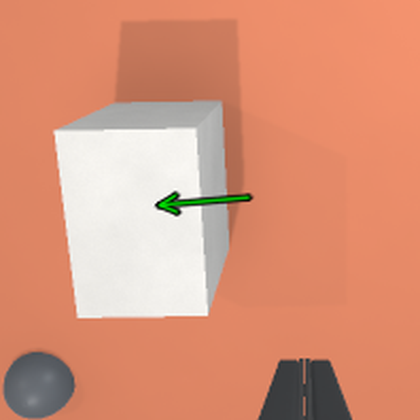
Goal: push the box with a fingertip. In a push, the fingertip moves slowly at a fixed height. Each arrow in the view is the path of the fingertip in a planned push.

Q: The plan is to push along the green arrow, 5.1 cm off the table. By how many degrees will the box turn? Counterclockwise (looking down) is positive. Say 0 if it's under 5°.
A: 0
